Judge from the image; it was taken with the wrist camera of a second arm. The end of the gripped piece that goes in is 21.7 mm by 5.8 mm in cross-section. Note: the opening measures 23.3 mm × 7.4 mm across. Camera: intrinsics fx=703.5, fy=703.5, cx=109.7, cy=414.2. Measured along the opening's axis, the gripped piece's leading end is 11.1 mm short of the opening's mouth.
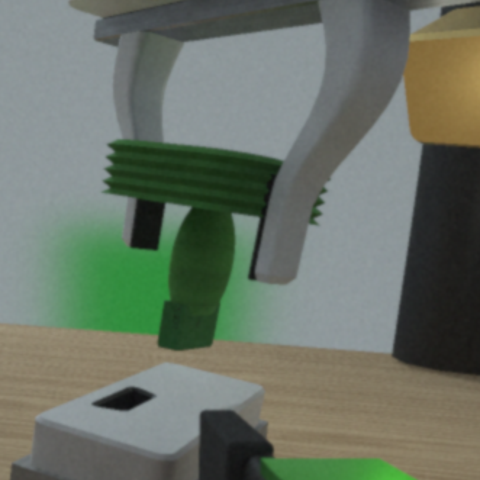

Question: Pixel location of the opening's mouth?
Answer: (127, 398)

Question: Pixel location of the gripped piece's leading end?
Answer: (187, 346)

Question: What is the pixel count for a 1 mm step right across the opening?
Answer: 4.0

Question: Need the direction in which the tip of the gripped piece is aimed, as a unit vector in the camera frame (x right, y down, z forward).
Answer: [-0.14, 0.94, 0.30]

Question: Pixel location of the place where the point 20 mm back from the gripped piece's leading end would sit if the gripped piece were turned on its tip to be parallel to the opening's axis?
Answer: (200, 274)

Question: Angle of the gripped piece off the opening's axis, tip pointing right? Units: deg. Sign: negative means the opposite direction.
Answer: 0

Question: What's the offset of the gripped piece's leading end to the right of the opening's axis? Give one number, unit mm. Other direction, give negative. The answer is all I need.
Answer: 13

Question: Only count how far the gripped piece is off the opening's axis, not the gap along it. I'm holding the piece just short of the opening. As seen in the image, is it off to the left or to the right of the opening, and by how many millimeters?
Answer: To the right, 13 mm

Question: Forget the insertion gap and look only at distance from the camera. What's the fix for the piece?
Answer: Move it toward the camera.

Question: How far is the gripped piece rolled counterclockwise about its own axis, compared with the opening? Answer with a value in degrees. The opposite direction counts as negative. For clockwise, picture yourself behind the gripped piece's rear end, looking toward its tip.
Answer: -14

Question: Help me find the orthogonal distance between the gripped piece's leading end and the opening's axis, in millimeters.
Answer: 27
